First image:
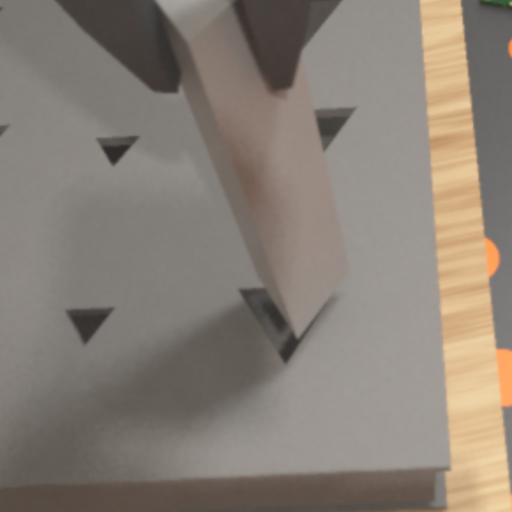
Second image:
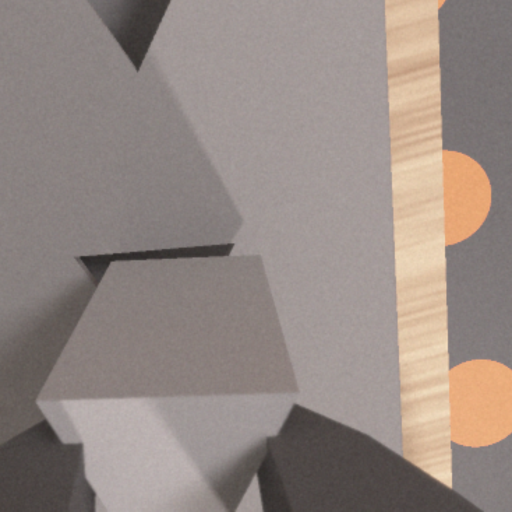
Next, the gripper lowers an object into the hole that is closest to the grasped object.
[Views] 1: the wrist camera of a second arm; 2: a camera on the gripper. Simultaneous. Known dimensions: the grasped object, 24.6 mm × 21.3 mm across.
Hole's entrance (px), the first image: (287, 311)
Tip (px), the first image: (301, 294)
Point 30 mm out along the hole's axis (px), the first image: (262, 240)
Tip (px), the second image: (187, 300)
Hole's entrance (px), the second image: (158, 294)
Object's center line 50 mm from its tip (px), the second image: (178, 391)
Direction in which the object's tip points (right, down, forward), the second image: [0.09, -0.09, 0.99]
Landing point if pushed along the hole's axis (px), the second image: (186, 287)
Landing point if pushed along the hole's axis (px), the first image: (306, 308)
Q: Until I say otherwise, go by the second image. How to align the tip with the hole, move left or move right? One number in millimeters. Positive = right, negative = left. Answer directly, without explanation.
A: -4.9
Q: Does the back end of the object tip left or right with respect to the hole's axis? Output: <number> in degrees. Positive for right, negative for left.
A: -3
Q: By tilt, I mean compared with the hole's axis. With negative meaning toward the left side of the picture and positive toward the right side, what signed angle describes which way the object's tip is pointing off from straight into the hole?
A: +3°
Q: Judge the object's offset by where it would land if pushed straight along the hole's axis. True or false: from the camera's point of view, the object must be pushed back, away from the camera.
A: True
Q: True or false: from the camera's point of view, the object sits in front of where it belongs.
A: True
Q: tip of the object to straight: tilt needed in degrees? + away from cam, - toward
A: -7°
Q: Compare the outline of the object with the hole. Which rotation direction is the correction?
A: Counterclockwise
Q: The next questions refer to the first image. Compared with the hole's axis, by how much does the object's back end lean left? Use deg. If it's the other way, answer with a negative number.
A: +1
